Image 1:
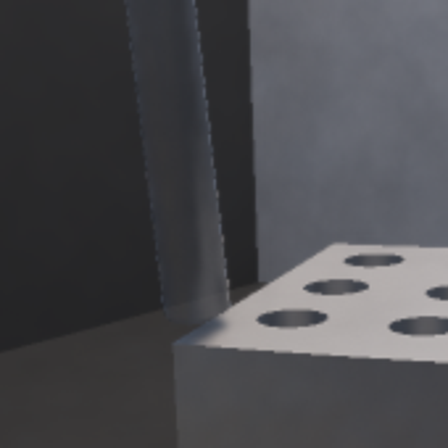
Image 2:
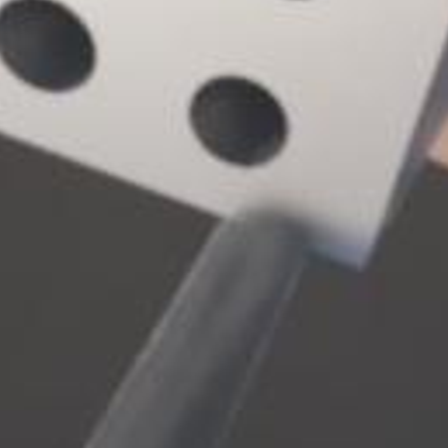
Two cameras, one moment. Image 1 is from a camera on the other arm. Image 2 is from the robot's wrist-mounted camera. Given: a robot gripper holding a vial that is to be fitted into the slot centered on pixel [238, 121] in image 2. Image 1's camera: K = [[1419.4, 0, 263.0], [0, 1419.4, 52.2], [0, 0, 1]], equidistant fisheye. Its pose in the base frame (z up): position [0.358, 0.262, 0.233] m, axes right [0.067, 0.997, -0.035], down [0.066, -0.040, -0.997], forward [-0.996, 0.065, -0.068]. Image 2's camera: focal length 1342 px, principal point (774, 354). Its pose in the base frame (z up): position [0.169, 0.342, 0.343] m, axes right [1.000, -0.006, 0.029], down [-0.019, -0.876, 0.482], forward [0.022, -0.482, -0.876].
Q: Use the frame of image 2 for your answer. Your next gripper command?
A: Tilt the vial's rear end 2.5° left and 4.4° up in the image, pivoting on its tip. Shift the vial 17 mm up in the image. Then push it straight in.
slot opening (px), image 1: (292, 318)
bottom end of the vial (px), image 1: (198, 315)
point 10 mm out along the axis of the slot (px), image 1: (290, 266)
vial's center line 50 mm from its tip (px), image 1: (165, 48)
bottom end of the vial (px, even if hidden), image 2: (262, 243)
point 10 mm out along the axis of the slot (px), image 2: (214, 147)
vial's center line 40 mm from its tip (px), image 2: (177, 407)
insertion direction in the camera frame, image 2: [-0.03, -0.48, 0.88]
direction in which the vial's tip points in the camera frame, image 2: [-0.07, -0.55, 0.83]
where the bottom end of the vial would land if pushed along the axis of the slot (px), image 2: (265, 239)
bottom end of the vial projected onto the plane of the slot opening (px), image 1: (198, 323)
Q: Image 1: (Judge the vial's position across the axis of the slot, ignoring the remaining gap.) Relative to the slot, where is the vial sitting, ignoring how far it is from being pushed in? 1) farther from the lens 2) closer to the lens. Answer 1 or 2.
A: 2
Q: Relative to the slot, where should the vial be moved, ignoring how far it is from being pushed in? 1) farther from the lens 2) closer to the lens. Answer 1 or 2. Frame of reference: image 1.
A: 1
